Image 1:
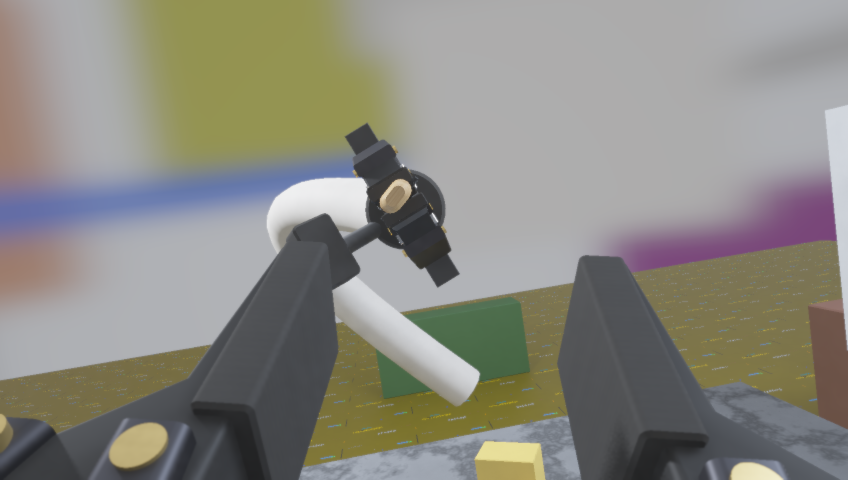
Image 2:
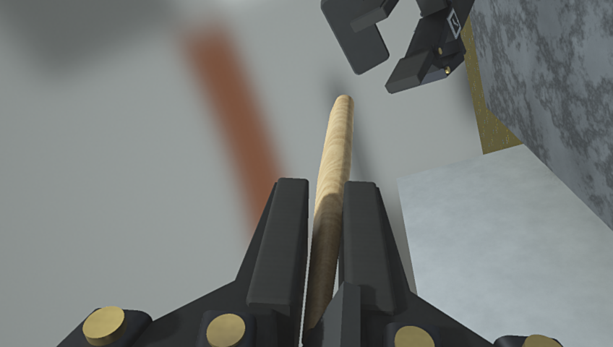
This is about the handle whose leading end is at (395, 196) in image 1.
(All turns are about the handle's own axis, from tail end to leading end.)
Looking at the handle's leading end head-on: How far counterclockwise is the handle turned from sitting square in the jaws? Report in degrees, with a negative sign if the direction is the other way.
19.5
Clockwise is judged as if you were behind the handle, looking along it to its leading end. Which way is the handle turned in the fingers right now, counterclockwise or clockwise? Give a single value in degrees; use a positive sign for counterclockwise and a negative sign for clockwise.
-19.5
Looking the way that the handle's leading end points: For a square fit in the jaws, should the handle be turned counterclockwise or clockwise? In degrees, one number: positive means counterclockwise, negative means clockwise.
19.5
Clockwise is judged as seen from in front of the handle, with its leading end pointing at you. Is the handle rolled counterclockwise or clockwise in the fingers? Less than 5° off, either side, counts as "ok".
counterclockwise
